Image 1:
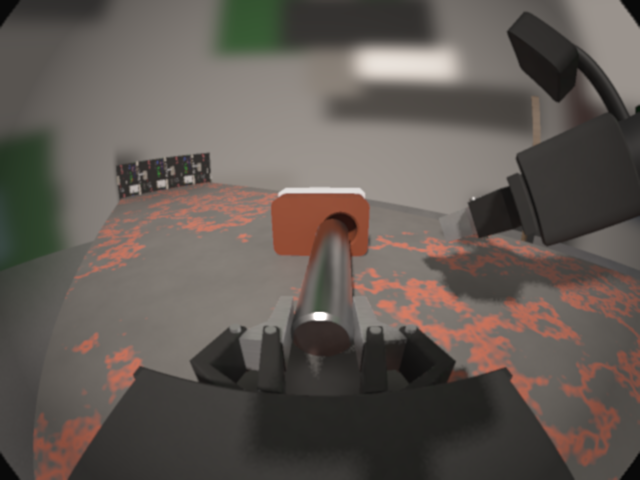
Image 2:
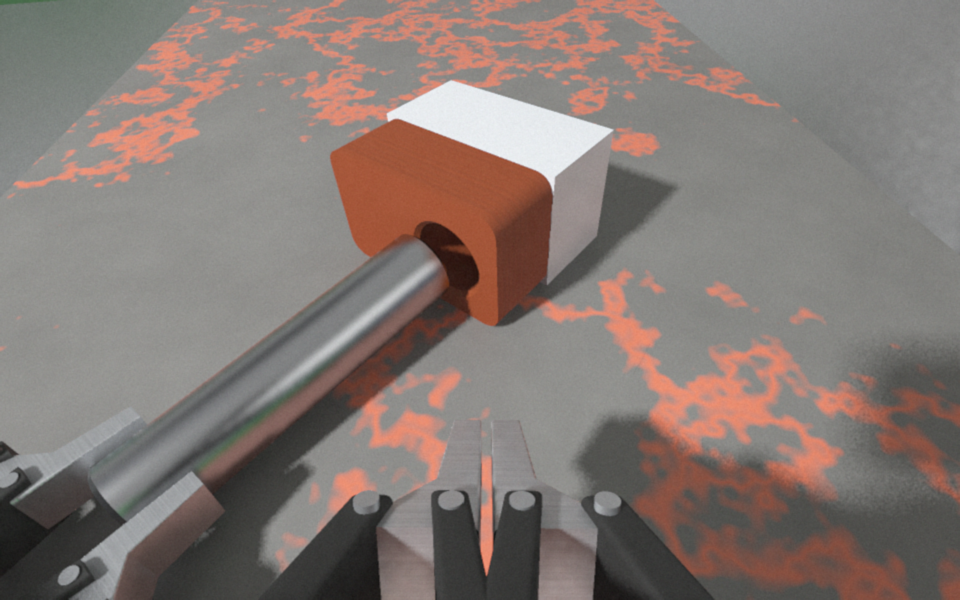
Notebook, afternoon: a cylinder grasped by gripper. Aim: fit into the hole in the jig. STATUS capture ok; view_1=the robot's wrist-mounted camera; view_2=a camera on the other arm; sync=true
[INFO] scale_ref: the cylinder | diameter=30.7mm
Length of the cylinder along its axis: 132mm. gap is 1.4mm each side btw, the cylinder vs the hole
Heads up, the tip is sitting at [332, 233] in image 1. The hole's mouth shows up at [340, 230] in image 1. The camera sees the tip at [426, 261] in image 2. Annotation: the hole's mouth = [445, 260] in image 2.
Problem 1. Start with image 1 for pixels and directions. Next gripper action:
Tilt the cylinder's rear end 2.7 degrees right and 4.1 degrees towards the camera, pivoting on its tip. Shift the cylinder 7.9 mm right and 1.3 mm towards the camera. Then slide it straight in.
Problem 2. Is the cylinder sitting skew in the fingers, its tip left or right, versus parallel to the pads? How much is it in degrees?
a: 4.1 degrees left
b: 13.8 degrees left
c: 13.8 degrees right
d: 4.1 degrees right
d
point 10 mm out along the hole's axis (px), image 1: [340, 233]
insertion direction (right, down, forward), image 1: [0.04, -0.33, 0.94]
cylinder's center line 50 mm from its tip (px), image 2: [332, 336]
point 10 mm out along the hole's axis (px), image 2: [429, 273]
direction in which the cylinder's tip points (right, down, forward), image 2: [0.66, -0.61, 0.44]
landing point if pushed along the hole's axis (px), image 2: [432, 256]
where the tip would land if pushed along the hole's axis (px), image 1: [332, 232]
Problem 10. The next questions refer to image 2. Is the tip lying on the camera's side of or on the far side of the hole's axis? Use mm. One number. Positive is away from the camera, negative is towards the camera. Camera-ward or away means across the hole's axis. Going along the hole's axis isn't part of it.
6.5
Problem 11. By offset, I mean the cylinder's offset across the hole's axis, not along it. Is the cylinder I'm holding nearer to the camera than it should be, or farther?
It's farther than it should be.
